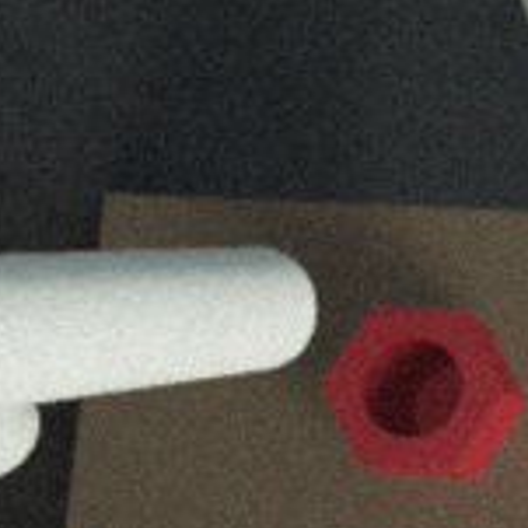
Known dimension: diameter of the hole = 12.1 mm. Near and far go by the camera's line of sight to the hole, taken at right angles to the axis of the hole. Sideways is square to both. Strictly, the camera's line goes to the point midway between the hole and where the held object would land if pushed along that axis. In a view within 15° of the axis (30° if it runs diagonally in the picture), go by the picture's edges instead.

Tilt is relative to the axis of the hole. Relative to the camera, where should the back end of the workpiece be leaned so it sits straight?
Toward the camera
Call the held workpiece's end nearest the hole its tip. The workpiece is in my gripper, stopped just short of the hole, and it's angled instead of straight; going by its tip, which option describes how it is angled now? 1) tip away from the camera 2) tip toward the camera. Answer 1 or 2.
2
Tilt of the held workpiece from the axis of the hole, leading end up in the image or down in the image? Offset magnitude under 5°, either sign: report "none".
up
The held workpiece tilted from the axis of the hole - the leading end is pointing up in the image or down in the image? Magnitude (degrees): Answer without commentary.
15° up
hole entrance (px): (412, 387)
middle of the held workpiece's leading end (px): (258, 307)
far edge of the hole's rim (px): (367, 367)
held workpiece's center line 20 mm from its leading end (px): (134, 318)
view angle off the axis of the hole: 17°
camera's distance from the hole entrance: 25.4 cm
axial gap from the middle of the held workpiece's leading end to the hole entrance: 56.2 mm
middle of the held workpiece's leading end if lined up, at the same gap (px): (249, 314)
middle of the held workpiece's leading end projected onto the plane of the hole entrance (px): (418, 382)
